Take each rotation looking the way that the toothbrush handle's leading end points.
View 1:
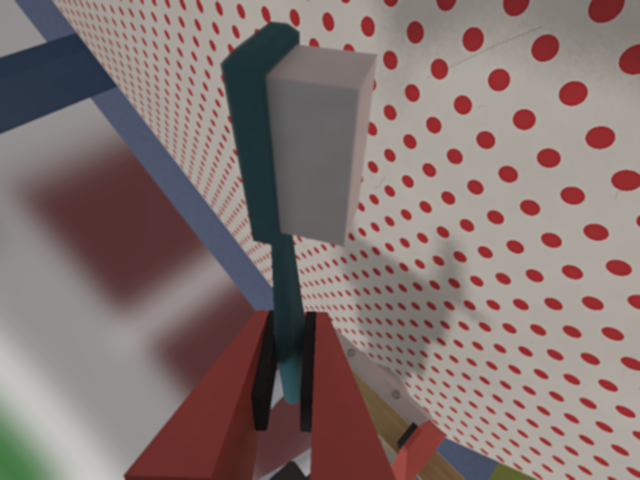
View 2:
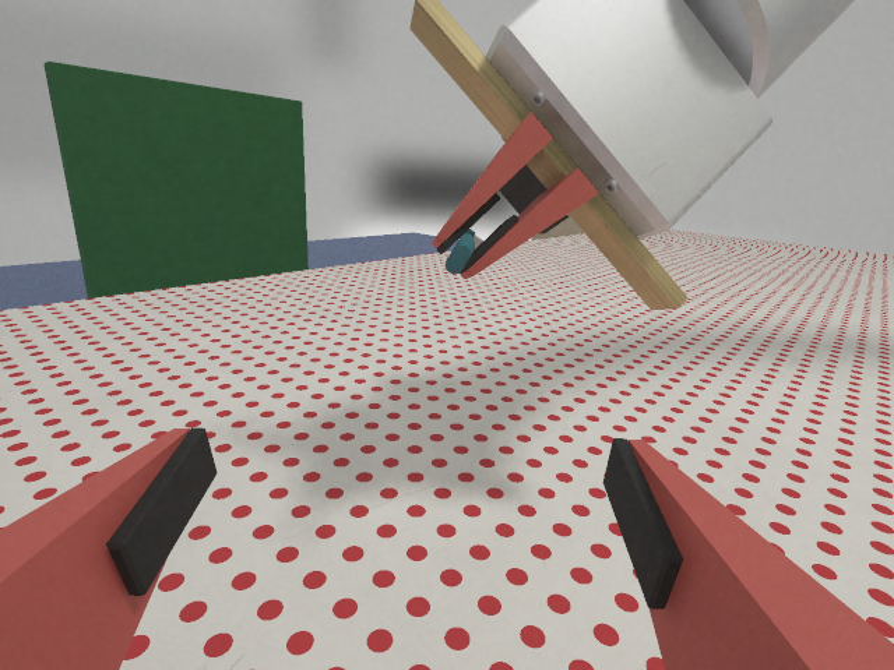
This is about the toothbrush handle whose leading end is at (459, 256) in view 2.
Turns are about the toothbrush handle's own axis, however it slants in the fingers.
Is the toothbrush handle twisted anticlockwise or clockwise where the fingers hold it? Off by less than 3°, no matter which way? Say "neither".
clockwise

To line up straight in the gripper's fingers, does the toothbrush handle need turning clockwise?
no
